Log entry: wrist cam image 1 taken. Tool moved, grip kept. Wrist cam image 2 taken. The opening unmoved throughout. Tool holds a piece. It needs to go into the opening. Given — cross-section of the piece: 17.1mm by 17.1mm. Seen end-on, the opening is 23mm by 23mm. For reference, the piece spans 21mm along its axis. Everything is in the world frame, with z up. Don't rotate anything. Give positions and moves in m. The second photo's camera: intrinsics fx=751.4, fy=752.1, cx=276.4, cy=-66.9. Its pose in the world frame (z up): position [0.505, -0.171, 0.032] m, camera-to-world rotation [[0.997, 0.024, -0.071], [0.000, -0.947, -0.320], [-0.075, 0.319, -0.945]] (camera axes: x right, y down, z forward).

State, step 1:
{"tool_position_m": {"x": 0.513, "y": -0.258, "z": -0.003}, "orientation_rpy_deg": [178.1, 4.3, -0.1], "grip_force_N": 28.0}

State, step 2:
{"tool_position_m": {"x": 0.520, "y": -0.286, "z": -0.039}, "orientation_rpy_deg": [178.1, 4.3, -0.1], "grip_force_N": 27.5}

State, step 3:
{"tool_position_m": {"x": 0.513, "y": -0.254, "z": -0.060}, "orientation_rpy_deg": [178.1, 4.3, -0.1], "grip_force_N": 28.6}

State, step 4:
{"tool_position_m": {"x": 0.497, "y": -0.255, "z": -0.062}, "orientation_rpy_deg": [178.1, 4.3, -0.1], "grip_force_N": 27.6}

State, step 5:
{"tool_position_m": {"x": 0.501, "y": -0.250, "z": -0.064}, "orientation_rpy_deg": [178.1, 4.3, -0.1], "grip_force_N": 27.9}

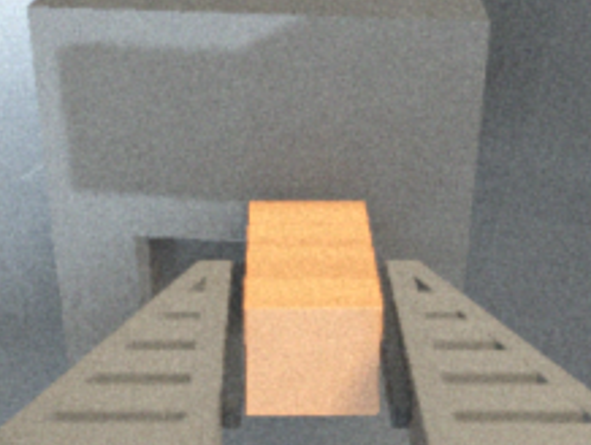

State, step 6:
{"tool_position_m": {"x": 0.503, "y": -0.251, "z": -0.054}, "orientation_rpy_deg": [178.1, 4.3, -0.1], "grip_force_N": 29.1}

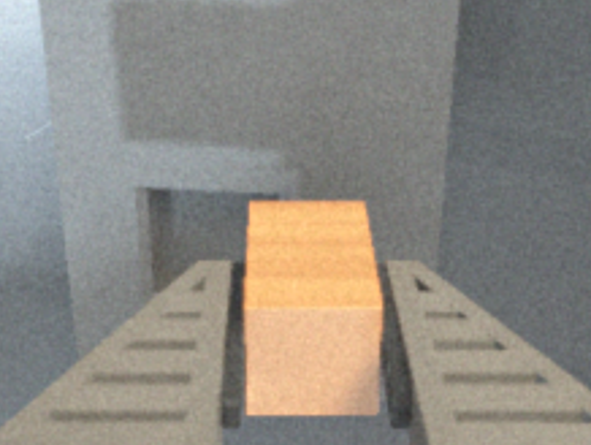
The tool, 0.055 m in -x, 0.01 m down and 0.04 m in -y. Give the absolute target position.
{"x": 0.448, "y": -0.291, "z": -0.064}
